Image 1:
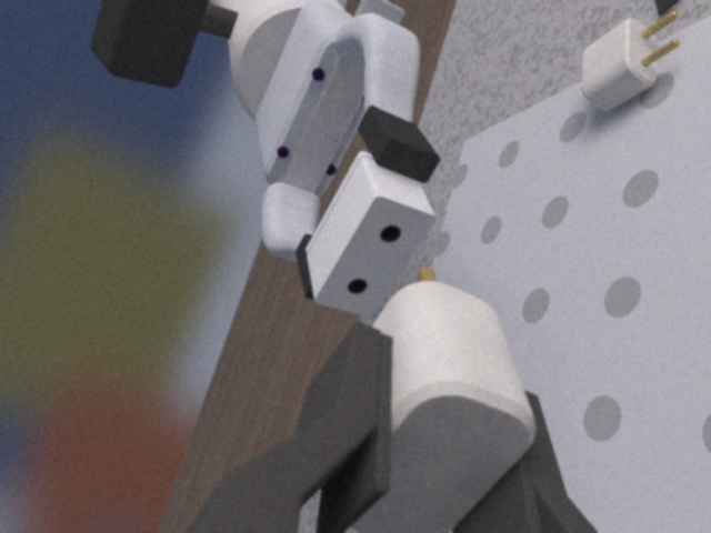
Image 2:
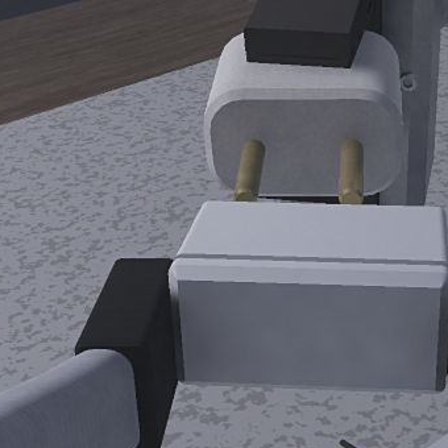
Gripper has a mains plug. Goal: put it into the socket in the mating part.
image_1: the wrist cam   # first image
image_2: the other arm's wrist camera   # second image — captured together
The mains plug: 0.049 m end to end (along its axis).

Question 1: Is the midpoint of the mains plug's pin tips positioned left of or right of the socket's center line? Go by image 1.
Right

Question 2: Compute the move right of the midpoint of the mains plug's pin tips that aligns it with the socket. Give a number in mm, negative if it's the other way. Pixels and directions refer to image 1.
-4.1

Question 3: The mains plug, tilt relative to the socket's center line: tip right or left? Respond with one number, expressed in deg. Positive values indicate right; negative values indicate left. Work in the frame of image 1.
+6

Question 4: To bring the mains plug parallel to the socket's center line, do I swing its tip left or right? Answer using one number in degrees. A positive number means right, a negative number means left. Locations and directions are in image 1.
-6

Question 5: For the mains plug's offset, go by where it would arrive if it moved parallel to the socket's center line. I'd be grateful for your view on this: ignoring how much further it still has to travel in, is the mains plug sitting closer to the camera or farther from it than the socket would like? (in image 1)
closer

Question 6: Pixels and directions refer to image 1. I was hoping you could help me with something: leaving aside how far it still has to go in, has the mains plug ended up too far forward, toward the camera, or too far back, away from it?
forward

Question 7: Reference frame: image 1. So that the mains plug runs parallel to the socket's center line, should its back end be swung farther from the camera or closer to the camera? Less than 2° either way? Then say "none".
Farther

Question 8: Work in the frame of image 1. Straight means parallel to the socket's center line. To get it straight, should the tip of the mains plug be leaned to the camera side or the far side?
Lean it 10° to the camera side.

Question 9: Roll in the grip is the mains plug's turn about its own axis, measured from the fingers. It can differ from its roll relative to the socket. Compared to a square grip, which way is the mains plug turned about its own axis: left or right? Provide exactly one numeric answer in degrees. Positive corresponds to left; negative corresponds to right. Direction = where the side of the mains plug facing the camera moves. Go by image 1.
0
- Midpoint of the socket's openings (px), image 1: (373, 261)
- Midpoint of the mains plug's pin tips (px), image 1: (405, 304)
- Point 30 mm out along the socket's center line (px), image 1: (398, 339)
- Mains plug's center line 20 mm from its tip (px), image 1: (413, 360)
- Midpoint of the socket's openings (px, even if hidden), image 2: (323, 259)
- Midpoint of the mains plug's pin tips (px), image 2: (298, 200)
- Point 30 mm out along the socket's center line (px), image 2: (335, 192)
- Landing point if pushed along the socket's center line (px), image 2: (282, 256)
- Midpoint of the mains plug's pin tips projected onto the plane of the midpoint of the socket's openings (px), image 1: (383, 242)

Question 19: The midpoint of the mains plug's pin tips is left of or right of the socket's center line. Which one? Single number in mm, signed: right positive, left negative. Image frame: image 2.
-6.3

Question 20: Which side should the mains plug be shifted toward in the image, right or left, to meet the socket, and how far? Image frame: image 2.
Right, 6.3 mm
